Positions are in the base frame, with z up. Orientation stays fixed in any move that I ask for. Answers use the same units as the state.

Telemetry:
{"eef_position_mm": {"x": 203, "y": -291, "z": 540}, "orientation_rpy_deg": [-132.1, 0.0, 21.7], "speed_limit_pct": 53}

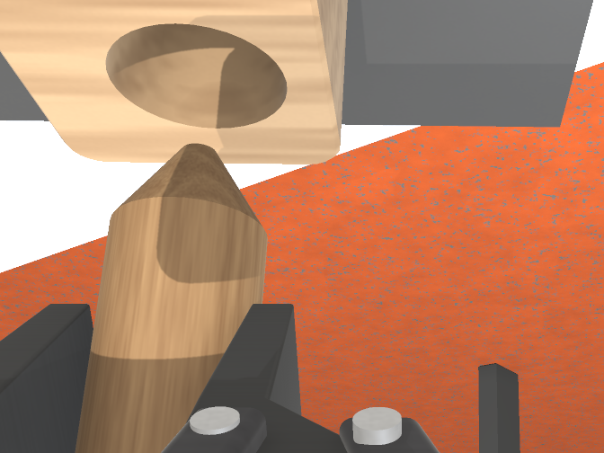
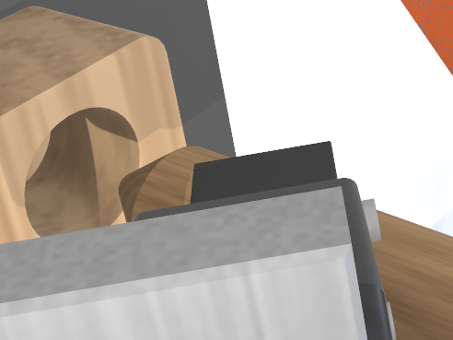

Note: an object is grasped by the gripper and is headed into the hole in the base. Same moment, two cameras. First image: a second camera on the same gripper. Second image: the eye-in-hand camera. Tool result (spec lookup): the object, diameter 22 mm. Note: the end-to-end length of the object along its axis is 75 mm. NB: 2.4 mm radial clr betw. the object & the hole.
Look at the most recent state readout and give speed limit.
53%
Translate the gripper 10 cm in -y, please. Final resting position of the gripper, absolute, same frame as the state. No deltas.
{"x": 203, "y": -391, "z": 540}
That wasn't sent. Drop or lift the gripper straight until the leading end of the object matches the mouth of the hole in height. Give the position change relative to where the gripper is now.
{"x": 0, "y": 0, "z": -12}
